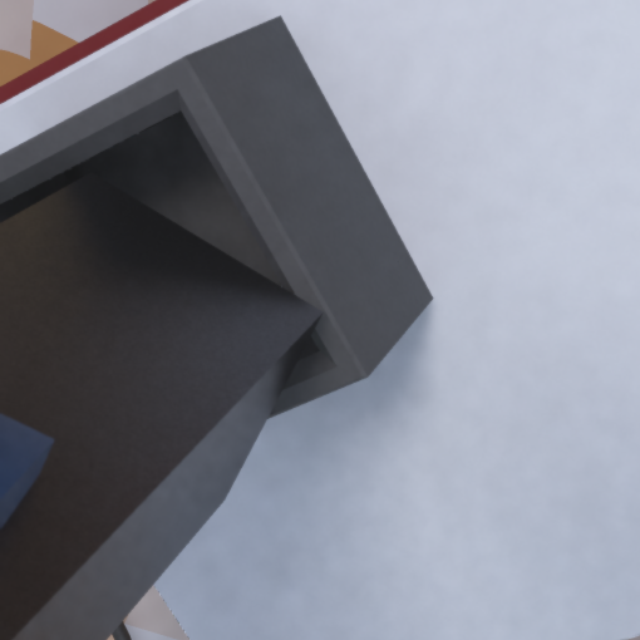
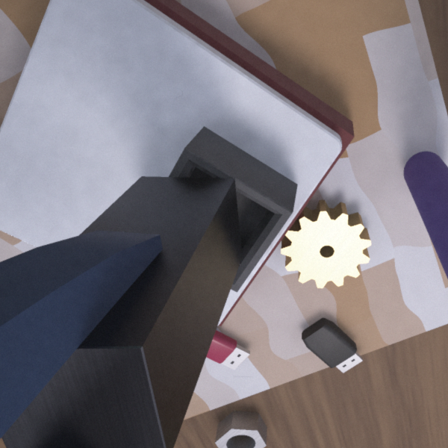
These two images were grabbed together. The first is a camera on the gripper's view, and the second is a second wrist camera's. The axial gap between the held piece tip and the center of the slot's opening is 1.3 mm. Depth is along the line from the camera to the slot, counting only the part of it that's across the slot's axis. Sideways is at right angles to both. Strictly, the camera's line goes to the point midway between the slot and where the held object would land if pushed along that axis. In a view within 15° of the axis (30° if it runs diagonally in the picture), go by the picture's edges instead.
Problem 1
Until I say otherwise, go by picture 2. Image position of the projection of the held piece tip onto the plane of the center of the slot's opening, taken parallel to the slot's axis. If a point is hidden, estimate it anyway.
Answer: (195, 216)
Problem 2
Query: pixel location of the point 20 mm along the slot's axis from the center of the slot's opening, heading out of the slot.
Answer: (198, 255)
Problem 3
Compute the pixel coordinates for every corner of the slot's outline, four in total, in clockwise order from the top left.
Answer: (191, 167), (274, 215), (231, 278), (151, 237)
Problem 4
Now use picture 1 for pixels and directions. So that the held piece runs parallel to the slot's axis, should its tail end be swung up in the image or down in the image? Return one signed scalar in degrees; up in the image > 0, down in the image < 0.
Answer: 0.9
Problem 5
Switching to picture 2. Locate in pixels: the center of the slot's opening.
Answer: (212, 226)
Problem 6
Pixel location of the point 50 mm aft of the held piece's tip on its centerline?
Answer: (140, 304)
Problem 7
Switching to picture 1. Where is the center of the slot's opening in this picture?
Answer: (139, 290)
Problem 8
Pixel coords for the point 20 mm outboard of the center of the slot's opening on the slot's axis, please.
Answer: (45, 356)
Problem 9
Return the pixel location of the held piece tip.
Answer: (162, 343)
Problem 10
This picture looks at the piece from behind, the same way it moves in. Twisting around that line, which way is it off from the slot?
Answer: Counterclockwise.
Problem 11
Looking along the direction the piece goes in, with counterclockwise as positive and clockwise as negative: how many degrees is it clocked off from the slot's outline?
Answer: 33.4°
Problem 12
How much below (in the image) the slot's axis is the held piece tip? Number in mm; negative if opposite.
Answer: 6.2
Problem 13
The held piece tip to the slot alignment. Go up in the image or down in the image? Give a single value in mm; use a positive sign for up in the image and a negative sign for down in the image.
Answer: 6.2
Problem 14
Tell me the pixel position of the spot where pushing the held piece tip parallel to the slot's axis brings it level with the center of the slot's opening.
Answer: (167, 339)
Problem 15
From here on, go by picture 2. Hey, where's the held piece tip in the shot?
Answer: (194, 218)
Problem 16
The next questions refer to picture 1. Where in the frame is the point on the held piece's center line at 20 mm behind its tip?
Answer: (74, 418)
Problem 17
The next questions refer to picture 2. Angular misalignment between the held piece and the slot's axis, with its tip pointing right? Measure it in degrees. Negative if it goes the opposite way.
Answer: 0.9
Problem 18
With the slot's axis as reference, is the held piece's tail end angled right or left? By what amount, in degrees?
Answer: Left, 0.9 degrees
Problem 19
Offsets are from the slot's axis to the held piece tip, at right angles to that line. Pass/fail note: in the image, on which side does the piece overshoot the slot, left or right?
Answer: Left
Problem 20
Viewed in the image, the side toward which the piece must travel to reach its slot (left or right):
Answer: Right
